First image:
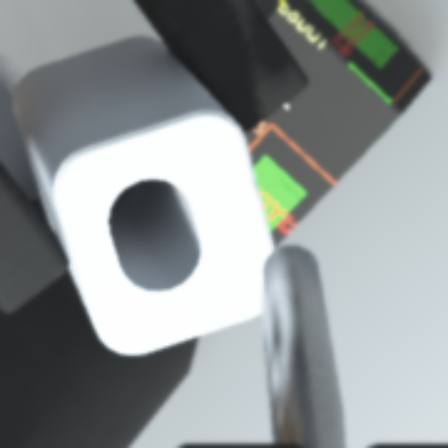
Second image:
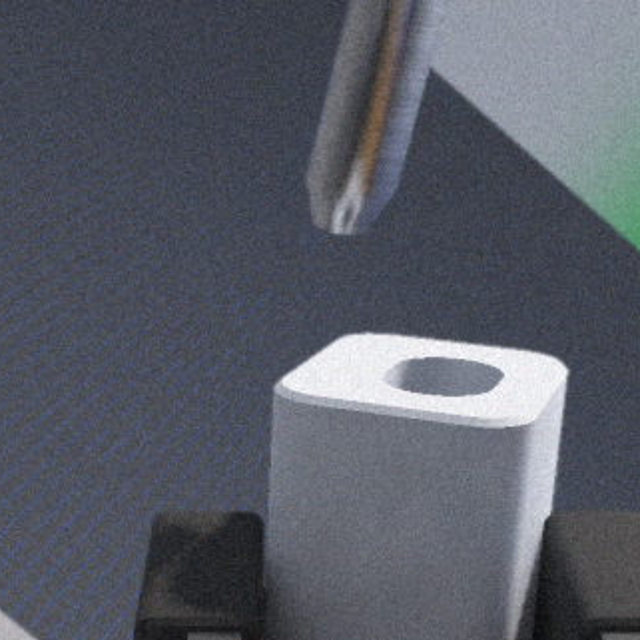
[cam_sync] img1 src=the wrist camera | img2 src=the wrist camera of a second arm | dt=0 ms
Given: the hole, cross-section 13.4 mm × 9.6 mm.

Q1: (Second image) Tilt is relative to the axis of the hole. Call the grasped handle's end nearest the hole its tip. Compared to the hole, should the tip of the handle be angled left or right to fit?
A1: Right.

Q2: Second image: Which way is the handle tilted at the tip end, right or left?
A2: Left

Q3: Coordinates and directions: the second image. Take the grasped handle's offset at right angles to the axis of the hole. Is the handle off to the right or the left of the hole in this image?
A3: The left

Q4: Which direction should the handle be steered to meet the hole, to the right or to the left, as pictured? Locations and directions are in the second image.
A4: It should be steered to the right.

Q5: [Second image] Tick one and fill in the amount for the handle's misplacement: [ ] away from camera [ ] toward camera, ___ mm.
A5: Away from camera, 7.6 mm

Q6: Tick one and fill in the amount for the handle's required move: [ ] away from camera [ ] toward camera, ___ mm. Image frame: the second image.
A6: Toward camera, 7.6 mm

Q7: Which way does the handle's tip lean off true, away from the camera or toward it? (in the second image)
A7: Away

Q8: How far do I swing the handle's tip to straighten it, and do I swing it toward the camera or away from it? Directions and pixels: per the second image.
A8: 3.3°, toward the camera
